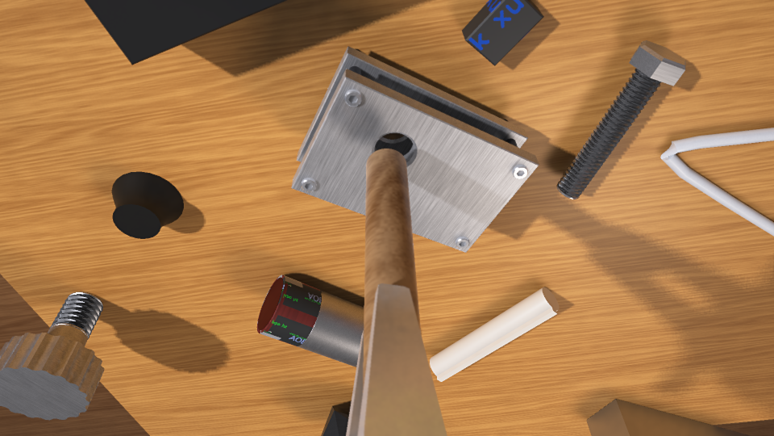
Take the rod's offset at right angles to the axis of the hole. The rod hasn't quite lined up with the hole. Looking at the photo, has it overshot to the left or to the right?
It has overshot to the left.

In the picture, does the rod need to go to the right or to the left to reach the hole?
It needs to go to the right.

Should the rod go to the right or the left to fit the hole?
It should go to the right.

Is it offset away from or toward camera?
Toward

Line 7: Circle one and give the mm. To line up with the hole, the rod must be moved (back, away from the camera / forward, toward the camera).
Back, away from the camera, 1.8 mm

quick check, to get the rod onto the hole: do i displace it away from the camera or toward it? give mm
away from the camera, 1.8 mm
